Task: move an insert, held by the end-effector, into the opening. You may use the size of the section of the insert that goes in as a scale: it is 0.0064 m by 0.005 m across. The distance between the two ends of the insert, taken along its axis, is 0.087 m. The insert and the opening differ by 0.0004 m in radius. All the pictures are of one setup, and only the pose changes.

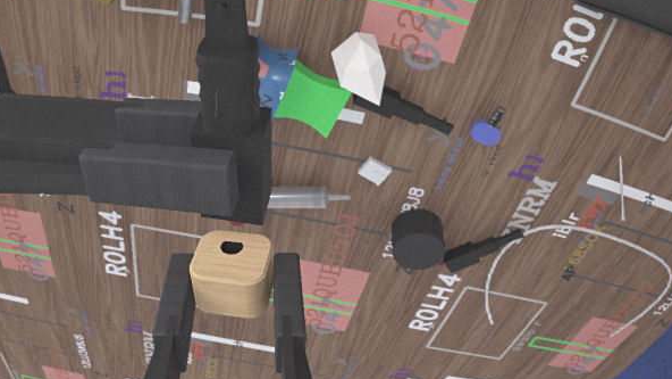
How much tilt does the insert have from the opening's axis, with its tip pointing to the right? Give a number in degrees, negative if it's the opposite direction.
-1
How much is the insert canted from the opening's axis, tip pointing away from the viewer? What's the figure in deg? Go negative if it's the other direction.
9
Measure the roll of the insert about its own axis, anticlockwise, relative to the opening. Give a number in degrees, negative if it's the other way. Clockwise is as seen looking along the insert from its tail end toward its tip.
0
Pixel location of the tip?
x=237, y=218
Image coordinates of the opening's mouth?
x=231, y=246
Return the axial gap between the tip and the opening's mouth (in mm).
12

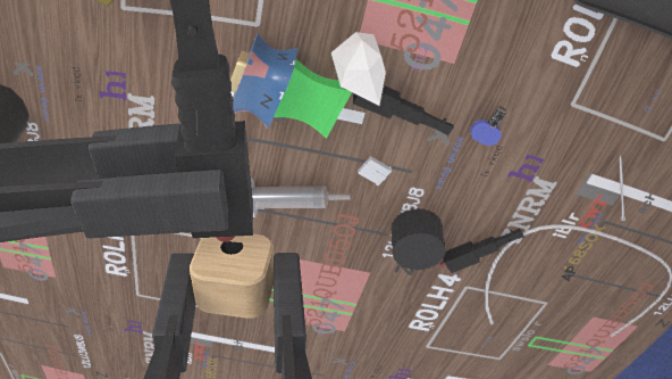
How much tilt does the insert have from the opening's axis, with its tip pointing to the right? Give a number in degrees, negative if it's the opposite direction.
2
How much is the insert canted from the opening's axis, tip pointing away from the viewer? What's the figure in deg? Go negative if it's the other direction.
5
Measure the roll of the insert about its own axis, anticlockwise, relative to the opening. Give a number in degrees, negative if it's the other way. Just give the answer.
12
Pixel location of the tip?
x=225, y=234
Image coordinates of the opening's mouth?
x=231, y=246
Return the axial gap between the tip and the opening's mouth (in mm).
5

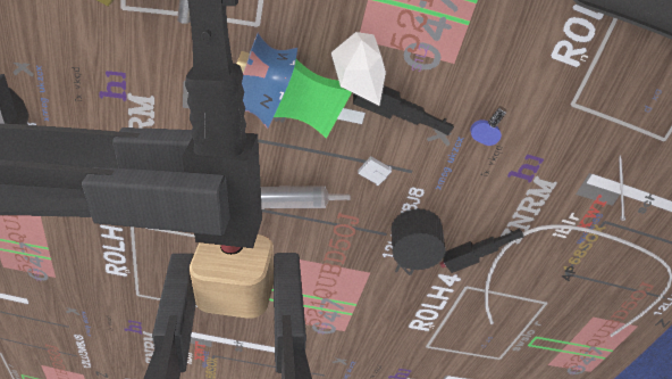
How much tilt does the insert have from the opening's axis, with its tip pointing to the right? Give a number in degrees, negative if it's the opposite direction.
0
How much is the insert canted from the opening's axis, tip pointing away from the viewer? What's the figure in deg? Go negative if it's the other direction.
0
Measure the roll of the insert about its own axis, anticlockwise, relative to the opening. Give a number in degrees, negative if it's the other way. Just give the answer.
0
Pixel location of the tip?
x=231, y=246
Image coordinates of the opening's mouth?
x=231, y=246
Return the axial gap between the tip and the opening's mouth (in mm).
0

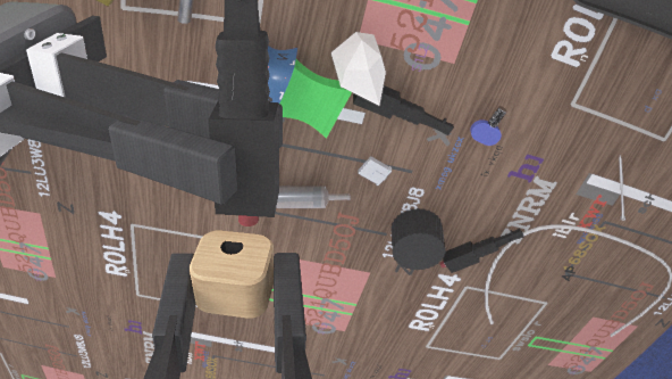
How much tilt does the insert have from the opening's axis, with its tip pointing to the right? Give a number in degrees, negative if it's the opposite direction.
-2
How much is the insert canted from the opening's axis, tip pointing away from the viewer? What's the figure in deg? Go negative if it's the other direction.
-6
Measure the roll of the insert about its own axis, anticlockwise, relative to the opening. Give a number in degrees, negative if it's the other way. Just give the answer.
5
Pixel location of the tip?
x=248, y=221
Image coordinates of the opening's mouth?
x=231, y=246
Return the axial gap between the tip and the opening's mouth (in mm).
5

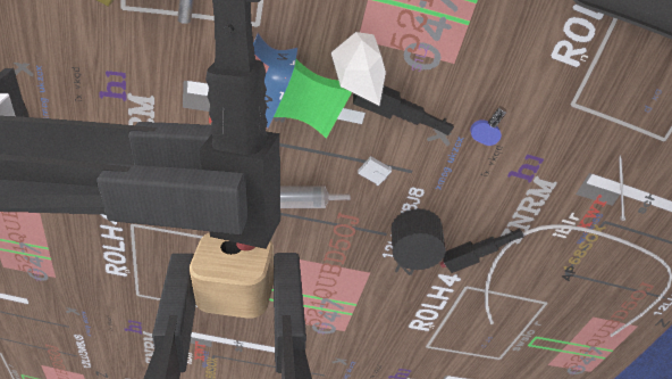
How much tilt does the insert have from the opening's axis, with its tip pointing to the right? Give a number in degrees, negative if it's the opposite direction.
0
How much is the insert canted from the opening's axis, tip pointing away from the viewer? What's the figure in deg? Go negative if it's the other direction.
0
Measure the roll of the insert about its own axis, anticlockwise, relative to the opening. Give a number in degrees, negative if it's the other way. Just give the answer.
-8
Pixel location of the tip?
x=246, y=244
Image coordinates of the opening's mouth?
x=231, y=246
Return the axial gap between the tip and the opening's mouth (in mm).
2

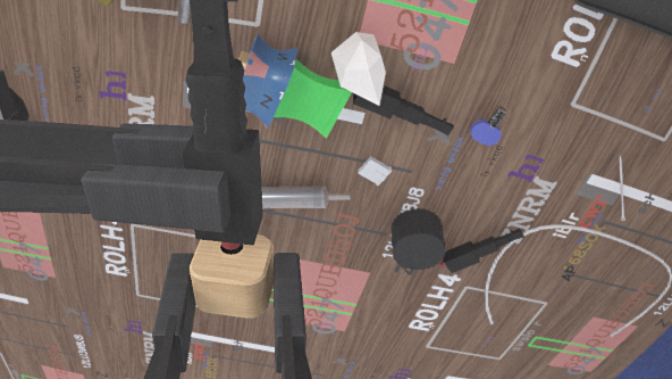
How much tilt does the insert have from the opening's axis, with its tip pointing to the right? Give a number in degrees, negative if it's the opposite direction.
0
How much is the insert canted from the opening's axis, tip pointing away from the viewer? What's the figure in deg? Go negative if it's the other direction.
0
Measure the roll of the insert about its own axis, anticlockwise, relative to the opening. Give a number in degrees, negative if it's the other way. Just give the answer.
0
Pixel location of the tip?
x=231, y=242
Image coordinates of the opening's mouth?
x=231, y=246
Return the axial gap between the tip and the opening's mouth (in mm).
2
